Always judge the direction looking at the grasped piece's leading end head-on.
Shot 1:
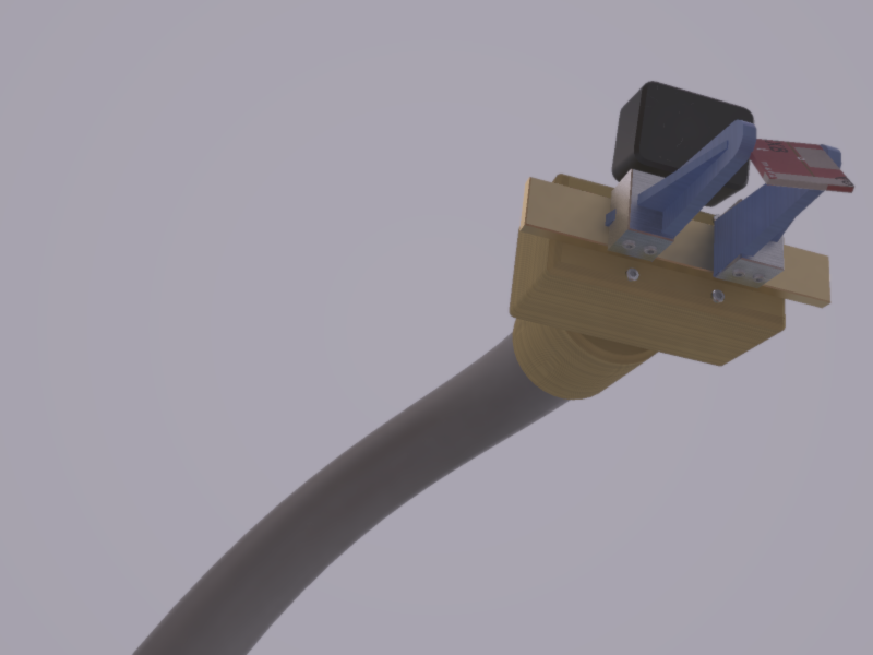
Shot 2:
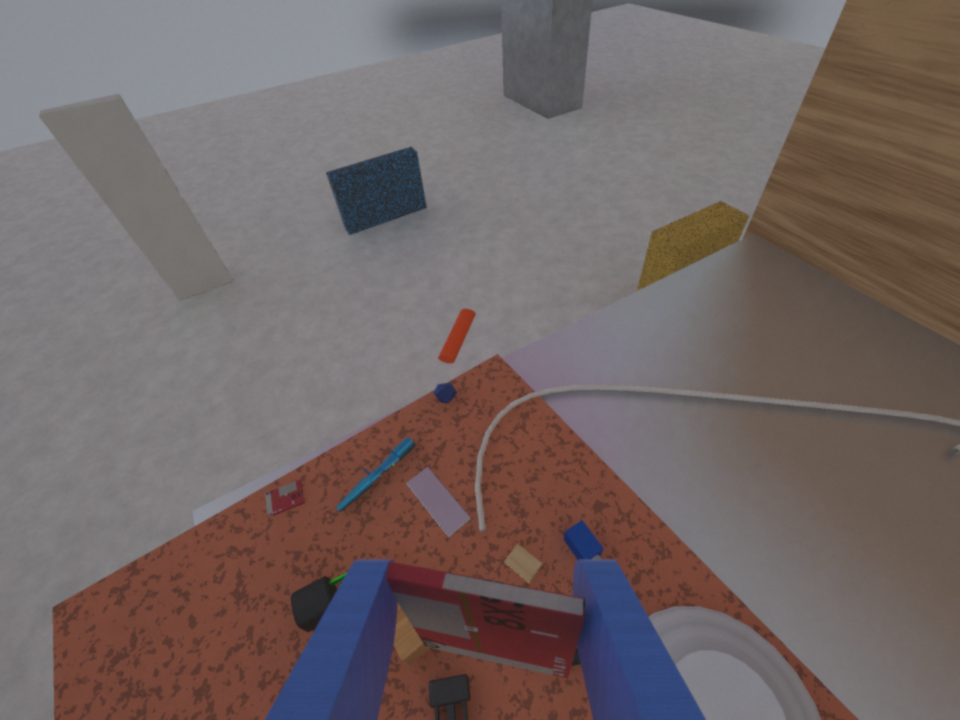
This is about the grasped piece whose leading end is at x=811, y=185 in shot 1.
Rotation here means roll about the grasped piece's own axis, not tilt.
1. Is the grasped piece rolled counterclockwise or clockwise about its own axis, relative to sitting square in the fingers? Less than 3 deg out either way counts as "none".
Counterclockwise

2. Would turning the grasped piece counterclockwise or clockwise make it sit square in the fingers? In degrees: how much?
Clockwise, 11.4 deg
